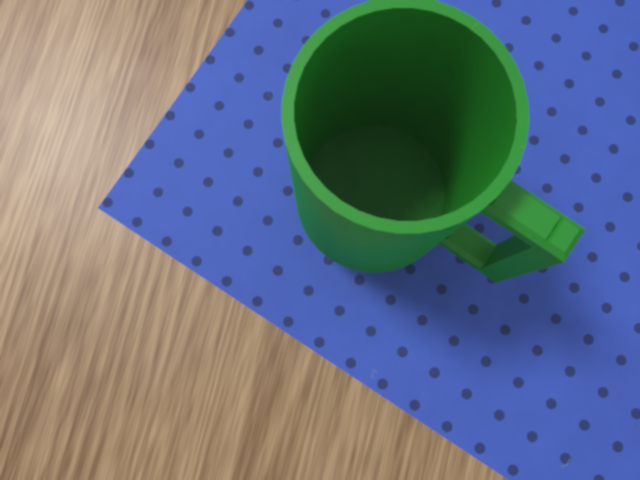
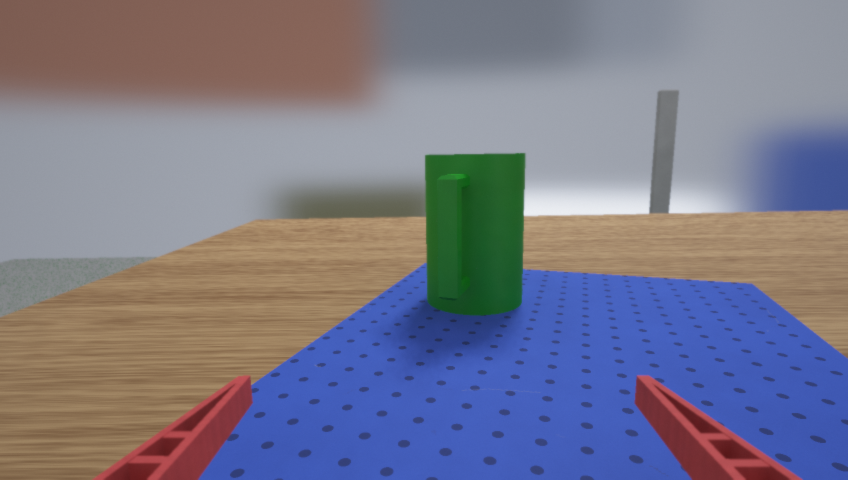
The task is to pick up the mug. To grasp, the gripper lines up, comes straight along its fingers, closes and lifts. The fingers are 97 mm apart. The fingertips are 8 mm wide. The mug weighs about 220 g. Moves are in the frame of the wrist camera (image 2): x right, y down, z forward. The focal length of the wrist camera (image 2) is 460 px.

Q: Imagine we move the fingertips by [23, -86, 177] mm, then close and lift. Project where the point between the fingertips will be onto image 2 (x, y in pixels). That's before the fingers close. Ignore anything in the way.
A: [466, 164]

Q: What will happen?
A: It slips out as the fingers close.
